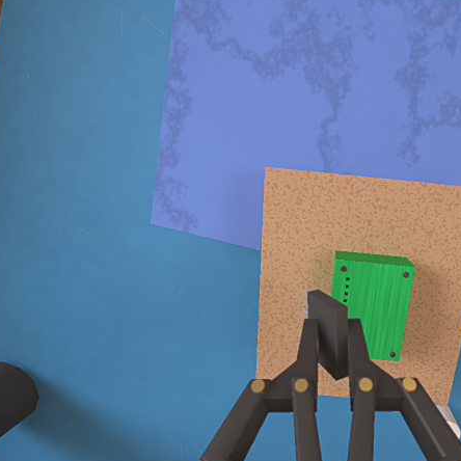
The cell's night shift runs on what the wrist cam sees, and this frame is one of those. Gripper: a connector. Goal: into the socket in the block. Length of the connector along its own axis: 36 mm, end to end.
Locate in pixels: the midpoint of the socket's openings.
(345, 297)
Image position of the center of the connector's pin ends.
(304, 314)
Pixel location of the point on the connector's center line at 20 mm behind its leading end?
(323, 329)
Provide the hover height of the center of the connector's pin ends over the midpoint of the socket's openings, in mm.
42.8
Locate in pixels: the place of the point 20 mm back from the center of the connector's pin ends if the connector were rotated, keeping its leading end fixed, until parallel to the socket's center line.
(300, 334)
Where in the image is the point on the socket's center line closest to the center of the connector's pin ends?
(349, 330)
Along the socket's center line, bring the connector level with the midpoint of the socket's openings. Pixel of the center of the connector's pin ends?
(310, 284)
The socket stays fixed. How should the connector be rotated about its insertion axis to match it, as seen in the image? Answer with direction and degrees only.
clockwise 6 degrees
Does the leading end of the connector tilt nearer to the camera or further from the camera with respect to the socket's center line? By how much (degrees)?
4 deg further
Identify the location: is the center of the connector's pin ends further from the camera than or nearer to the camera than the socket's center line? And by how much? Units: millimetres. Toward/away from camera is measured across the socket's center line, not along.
8.8 mm nearer
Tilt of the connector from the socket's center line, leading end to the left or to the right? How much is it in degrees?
31 deg left
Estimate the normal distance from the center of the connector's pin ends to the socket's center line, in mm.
25.1
